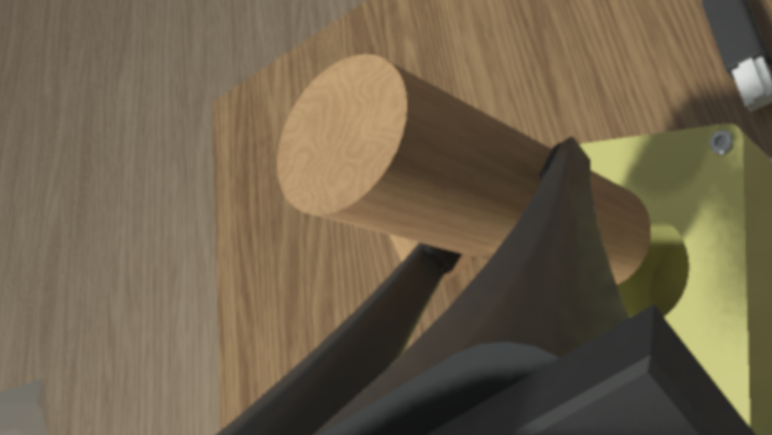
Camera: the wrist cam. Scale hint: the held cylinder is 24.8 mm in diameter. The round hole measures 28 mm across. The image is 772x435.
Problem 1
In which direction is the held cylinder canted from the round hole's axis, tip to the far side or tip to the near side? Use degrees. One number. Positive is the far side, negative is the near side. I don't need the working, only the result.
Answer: 0
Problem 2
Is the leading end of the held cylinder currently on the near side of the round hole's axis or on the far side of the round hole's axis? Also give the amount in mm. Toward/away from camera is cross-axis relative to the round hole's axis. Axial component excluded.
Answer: 3.6 mm to the far side
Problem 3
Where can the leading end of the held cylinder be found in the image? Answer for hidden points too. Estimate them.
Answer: (605, 235)
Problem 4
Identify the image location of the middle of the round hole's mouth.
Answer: (639, 270)
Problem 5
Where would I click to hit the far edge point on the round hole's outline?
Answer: (596, 253)
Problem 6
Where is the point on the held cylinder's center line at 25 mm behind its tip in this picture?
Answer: (547, 213)
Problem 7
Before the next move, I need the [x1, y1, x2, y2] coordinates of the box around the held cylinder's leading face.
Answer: [561, 186, 650, 287]
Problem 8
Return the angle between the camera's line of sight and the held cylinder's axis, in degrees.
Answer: 32
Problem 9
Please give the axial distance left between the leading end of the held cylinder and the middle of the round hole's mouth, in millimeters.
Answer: 15.9
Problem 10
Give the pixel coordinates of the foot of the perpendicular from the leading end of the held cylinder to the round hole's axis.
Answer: (609, 260)
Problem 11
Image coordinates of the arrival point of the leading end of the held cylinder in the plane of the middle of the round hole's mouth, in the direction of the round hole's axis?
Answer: (634, 247)
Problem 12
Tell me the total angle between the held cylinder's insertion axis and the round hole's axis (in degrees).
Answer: 0
